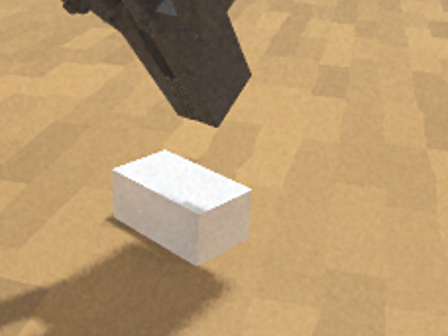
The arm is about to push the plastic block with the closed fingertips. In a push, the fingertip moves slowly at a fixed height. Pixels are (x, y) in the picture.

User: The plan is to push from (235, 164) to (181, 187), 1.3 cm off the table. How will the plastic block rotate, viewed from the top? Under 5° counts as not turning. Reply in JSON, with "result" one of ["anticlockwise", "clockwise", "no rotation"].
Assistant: {"result": "anticlockwise"}

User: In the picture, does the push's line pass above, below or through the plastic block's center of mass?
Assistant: Above it

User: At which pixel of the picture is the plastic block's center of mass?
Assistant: (179, 203)

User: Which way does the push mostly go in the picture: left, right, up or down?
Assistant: left
